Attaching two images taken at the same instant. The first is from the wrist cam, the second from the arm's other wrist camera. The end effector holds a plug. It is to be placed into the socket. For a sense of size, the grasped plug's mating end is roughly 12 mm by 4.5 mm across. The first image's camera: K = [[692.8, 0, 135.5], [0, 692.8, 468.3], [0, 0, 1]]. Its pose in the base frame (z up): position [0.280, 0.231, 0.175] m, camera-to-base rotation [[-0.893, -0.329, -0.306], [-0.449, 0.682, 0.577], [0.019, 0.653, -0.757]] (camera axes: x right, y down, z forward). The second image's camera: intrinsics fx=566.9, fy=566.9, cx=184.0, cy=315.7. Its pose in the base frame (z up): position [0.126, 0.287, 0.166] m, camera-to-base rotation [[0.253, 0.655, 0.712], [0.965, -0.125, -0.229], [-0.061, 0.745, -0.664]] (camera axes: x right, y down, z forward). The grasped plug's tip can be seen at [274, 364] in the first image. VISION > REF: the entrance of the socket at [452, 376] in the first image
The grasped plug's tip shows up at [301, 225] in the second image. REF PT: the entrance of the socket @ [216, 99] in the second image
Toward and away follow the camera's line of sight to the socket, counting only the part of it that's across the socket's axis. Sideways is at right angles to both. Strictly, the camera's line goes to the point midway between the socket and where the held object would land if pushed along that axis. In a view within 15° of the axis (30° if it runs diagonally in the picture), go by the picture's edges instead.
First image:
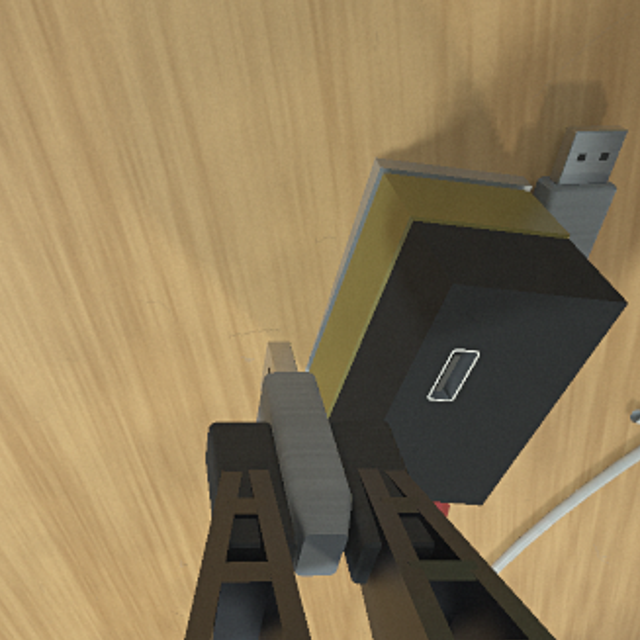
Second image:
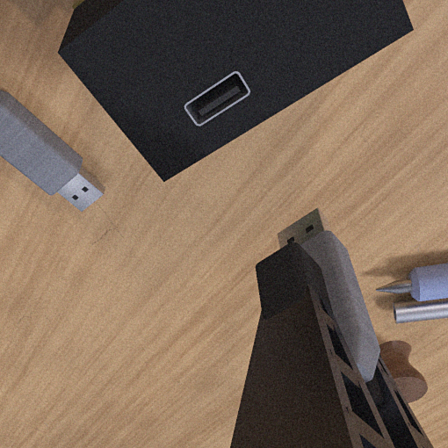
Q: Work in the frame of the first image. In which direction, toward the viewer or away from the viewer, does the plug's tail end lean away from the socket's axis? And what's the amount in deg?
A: 0.0°
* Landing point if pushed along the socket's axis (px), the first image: [273, 360]
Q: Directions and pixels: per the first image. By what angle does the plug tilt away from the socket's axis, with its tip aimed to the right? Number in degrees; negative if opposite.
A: 0.0
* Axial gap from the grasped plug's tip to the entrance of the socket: 0.0014 m
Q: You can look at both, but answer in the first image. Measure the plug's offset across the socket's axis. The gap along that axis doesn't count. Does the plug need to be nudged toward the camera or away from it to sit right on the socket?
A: Away from it
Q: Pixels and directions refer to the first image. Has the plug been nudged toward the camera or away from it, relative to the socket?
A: Toward it
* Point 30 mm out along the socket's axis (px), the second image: [225, 177]
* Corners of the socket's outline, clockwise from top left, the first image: [454, 350], [478, 352], [451, 400], [428, 398]
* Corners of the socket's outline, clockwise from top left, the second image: [184, 106], [236, 71], [249, 92], [198, 125]
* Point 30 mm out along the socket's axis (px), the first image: [507, 479]
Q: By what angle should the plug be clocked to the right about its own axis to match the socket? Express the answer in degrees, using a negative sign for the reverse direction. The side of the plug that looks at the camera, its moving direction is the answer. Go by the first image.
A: 7.0
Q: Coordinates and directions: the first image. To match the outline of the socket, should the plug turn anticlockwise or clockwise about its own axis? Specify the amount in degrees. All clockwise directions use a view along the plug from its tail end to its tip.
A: Clockwise, 7.0°
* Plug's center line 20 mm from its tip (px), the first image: [290, 431]
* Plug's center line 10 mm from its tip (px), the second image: [308, 251]
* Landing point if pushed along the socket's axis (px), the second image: [300, 222]
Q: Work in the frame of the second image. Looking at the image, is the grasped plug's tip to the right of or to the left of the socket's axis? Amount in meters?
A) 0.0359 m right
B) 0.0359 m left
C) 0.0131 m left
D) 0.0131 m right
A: D
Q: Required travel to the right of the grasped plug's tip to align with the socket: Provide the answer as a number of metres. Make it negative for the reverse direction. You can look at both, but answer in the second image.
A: -0.0131
